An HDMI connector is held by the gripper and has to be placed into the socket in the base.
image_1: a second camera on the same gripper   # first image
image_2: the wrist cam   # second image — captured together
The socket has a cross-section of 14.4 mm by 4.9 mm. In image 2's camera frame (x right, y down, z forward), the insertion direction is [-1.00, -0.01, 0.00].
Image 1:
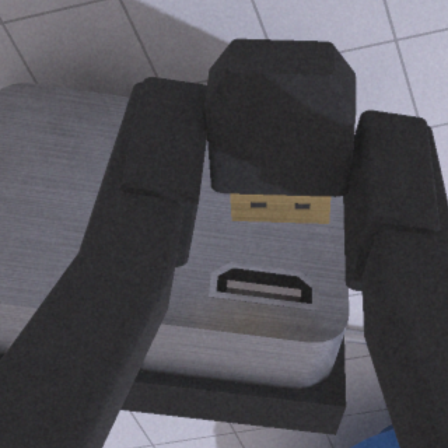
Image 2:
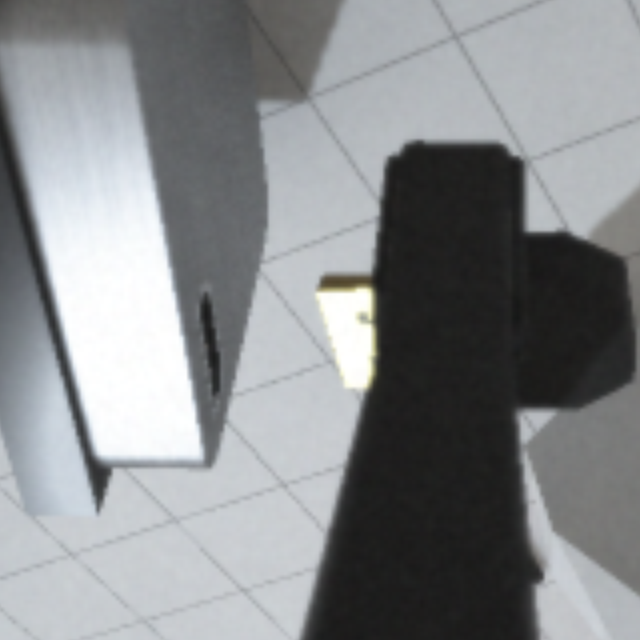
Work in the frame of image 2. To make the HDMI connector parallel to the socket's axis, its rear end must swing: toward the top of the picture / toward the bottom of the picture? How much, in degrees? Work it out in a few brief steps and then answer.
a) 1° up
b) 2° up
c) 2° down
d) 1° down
Tip at [335, 326]
30 mm back along its center line: [611, 320]
If it were straight, that would be at [612, 329]
The difference has a component of 8.3 px toward the top of the picture
At about 9.49 px/mm, that's 8.3 / 9.49 = 0.9 mm
Its rear end leans asin(0.9 / 30) = 2° that way, so its tip points toward the bottom of the picture
So: c

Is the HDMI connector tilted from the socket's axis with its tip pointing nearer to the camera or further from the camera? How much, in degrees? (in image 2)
12° further

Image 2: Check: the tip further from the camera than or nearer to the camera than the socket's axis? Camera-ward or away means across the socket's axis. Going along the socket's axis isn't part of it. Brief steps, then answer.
Image 2: tip at [335, 326], socket at [210, 344]
Image 1: tip at [281, 210], socket at [265, 285]
Let g be the gap along the axis, d the offset away from image 2's camera, and s the offset downward in image 2
s ≈ -2.2 mm
In image 2 it looks 13.1 mm out along the axis: 0.98 g + 0.2 d = 13.1
In image 1 it looks -0.4 mm across the axis (right is positive): 0.57 d + 0.82 s = -0.4
Solving: g = 12.9 mm, d = 2.5 mm
So: Further

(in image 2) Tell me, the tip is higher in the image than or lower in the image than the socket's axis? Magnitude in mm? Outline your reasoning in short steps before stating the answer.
Tip at [335, 326], socket at [210, 344]
Gap along the axis ≈ 12.9 mm
Pushed straight in, it lands at [216, 324]
Its miss has a component of 20.5 px toward the top of the picture
Scale that way ≈ 9.39 px/mm
Offset = 20.5 / 9.39 = 2.2 mm
So: 2.2 mm higher
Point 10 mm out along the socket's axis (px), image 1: [276, 240]
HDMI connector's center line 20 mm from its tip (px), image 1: [281, 120]
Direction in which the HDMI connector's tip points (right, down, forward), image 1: [-0.02, 0.71, 0.70]
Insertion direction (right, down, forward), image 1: [-0.19, 0.78, 0.60]
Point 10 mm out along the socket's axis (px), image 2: [304, 346]
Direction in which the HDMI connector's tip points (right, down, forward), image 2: [-0.98, 0.04, 0.20]
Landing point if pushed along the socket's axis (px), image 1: [266, 268]

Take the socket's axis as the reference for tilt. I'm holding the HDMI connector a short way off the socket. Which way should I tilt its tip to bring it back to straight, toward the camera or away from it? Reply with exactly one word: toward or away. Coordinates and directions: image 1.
toward

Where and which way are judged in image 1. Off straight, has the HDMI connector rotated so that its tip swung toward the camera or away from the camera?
Away from the camera
